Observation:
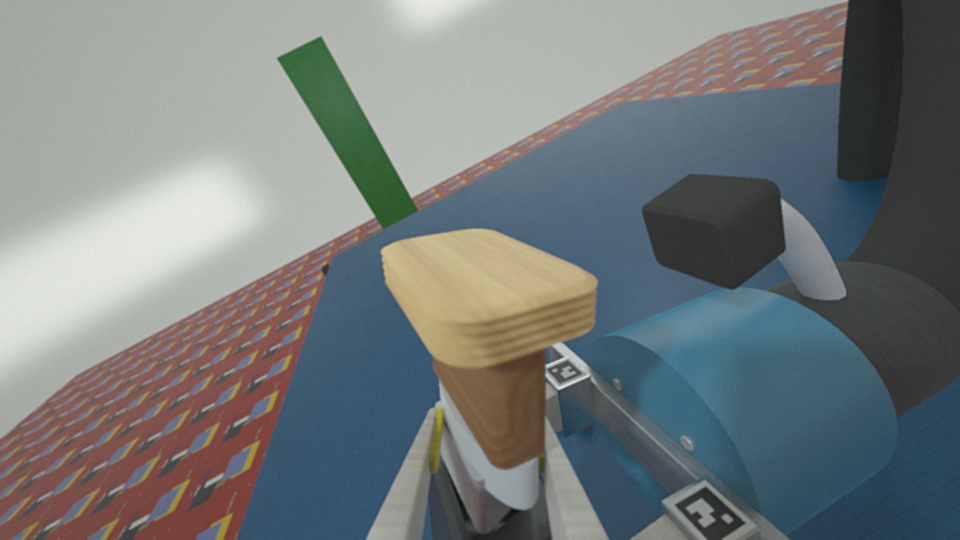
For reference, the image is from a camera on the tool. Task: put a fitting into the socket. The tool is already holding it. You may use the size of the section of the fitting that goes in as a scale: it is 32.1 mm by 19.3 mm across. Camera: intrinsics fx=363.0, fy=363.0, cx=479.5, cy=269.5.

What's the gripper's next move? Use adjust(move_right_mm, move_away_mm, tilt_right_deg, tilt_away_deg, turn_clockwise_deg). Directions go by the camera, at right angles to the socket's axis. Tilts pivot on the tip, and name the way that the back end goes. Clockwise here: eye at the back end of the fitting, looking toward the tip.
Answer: adjust(0.0, -0.1, 2, 1, 5)

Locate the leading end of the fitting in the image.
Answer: (485, 477)

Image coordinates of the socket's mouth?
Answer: (485, 482)

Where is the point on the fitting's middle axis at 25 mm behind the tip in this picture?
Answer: (481, 412)

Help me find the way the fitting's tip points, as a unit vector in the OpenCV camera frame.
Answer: [0.05, 0.94, 0.34]

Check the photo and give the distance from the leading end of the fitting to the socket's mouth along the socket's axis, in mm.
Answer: 1.9

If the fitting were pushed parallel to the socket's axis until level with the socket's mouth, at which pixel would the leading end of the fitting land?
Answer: (485, 481)

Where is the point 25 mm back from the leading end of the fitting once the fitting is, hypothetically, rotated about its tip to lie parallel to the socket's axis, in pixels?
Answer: (484, 410)
